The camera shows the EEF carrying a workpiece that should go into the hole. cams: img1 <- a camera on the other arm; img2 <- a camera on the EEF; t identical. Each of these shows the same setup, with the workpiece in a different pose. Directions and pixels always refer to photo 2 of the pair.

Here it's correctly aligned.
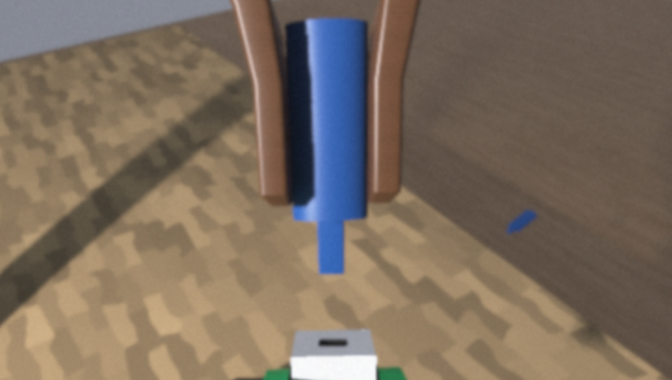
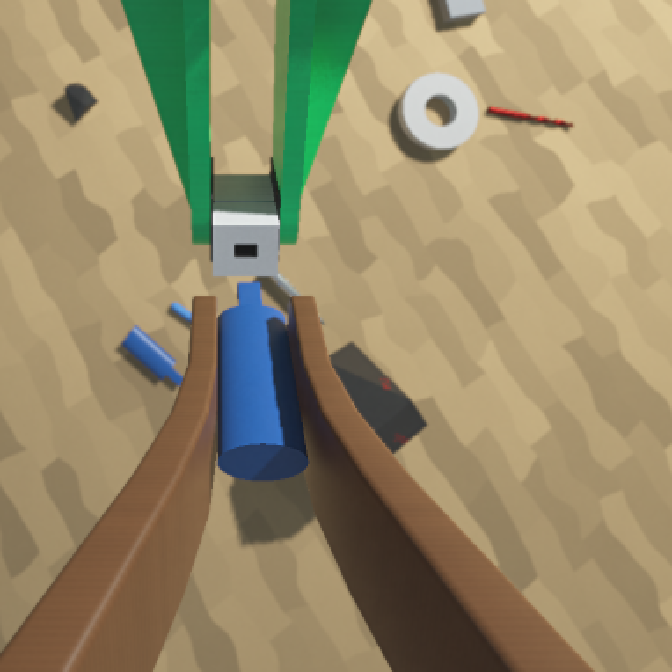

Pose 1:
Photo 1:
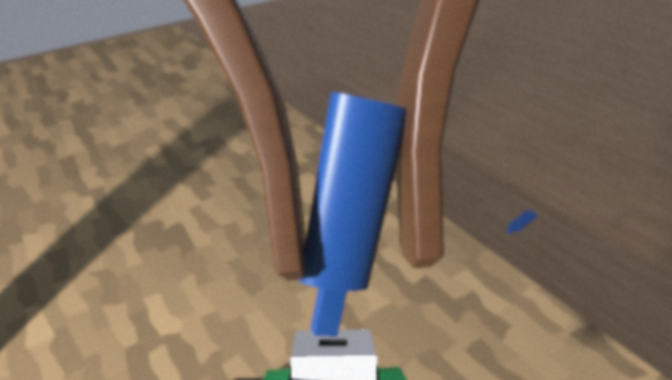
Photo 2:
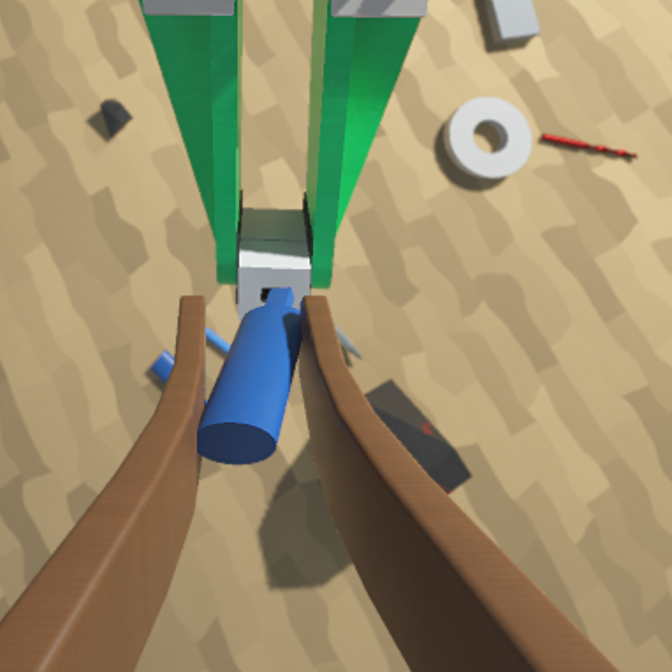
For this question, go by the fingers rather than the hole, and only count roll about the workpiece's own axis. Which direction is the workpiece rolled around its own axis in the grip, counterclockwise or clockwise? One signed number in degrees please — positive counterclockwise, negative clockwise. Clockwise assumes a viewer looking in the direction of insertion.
16.6
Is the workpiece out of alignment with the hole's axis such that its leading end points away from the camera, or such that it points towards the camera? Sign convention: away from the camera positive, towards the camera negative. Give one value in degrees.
4.2
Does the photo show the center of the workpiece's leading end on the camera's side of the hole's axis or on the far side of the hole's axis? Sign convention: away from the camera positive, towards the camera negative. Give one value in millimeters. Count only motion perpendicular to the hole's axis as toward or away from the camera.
-2
